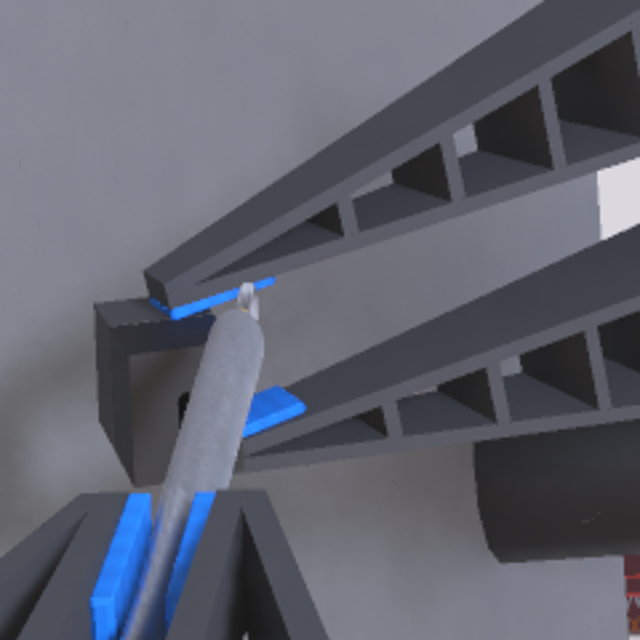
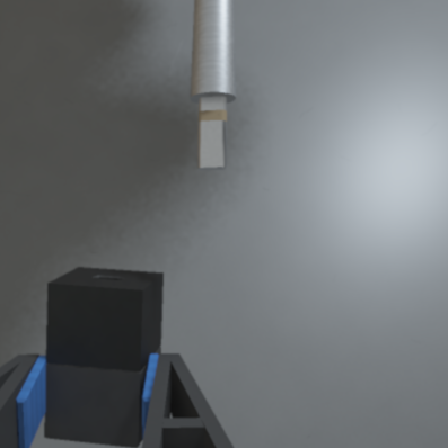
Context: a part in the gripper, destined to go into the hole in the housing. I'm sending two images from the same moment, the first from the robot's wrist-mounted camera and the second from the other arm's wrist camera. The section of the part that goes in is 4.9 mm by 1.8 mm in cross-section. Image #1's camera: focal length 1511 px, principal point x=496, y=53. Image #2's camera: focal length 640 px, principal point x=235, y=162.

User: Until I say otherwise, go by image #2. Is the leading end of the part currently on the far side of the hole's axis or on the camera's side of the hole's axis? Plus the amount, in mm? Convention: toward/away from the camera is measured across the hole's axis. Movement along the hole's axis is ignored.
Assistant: 8 mm to the camera's side

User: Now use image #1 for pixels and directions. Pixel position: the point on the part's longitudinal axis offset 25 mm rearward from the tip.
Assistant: x=222, y=395

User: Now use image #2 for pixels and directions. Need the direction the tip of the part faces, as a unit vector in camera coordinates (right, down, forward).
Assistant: [0.00, 0.95, -0.31]

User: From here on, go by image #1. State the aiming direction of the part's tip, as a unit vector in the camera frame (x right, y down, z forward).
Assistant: [-0.06, -0.18, 0.98]

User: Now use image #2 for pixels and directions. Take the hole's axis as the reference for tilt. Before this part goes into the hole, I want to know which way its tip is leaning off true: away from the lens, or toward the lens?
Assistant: Toward the lens

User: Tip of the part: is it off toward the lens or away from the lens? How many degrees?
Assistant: Toward the lens, 21°

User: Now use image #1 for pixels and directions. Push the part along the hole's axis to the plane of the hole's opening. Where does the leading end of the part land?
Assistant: x=206, y=263

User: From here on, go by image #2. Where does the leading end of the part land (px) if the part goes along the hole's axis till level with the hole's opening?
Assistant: x=207, y=289

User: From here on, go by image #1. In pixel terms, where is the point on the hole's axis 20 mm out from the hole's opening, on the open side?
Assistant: x=226, y=468

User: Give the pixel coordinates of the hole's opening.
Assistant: x=187, y=413

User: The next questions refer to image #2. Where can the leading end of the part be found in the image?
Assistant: x=212, y=168

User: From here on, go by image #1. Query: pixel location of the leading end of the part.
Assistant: x=248, y=303

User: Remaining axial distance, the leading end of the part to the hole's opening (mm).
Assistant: 20 mm

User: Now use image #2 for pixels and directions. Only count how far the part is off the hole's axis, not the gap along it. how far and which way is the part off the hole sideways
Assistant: 17 mm right

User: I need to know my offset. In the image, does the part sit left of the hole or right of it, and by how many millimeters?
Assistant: Right of it, 17 mm

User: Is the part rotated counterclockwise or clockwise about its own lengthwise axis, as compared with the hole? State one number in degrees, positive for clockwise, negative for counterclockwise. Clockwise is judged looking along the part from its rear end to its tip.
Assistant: 0

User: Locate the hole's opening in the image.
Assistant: x=108, y=277

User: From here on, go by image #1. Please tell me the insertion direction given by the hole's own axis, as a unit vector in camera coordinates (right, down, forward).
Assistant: [-0.40, -0.09, 0.91]

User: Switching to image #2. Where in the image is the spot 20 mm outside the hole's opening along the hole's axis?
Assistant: x=111, y=165
